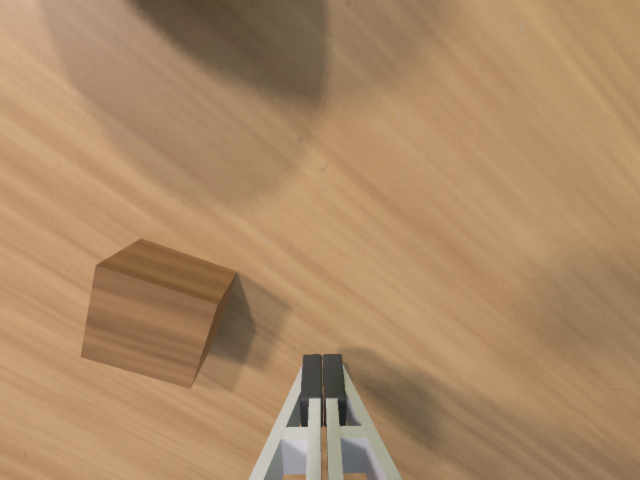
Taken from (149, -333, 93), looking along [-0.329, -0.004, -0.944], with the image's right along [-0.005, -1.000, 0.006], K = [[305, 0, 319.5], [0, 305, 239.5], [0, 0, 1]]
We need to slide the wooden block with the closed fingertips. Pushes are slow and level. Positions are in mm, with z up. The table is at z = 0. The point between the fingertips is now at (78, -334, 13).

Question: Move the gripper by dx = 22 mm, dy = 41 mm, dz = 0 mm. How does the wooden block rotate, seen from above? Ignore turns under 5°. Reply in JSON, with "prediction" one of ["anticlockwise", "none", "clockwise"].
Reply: {"prediction": "anticlockwise"}
